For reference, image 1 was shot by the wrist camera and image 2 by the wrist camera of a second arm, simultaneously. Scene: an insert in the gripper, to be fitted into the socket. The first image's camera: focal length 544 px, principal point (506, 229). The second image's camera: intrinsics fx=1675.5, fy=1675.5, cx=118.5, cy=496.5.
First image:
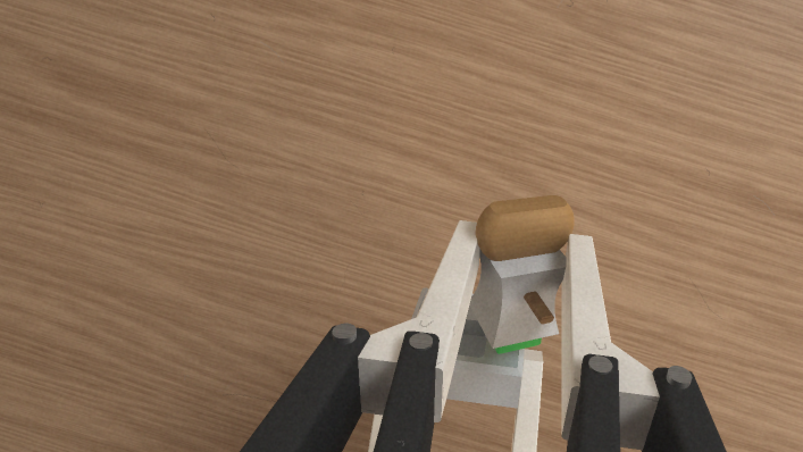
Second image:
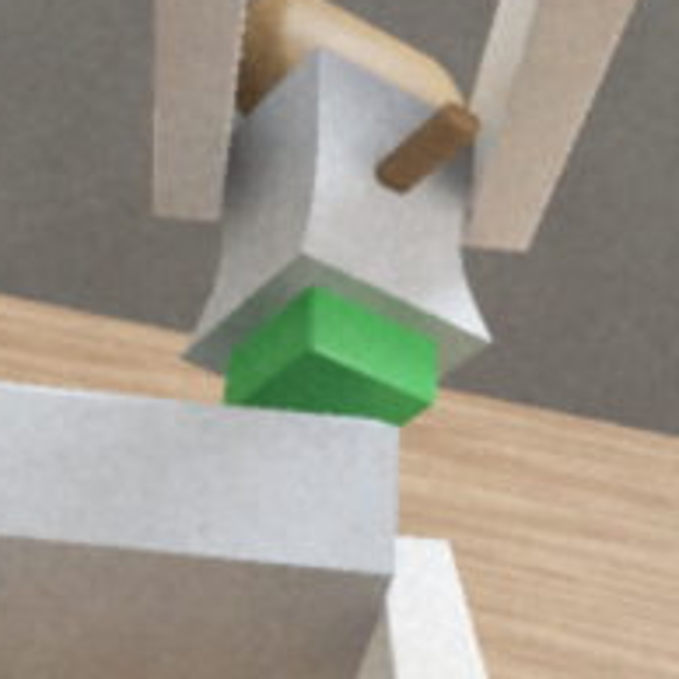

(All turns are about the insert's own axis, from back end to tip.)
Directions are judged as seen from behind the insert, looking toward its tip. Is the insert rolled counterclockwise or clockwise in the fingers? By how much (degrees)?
Counterclockwise, 28°
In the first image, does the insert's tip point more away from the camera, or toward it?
Away
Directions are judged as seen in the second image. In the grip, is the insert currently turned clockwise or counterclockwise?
Clockwise
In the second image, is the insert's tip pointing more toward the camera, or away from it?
Toward
